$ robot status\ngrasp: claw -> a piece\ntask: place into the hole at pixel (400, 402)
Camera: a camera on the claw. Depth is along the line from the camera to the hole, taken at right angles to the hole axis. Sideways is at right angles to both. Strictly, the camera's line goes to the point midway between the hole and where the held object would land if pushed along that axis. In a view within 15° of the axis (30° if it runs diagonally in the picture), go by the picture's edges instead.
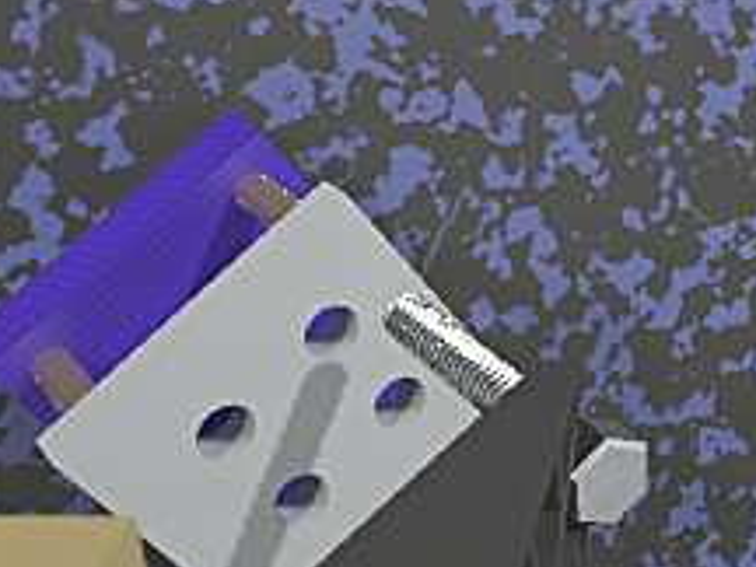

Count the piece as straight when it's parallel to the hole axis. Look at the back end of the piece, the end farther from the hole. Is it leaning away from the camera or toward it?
Away
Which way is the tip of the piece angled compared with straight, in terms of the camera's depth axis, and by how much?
Toward the camera, 1.6°
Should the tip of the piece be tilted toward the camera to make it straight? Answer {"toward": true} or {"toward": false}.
{"toward": false}
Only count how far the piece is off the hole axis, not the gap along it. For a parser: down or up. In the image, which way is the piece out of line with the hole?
up
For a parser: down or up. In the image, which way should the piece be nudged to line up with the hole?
down
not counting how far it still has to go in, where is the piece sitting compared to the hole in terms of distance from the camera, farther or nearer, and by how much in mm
nearer, 16 mm
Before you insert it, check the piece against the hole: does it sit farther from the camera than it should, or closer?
Closer
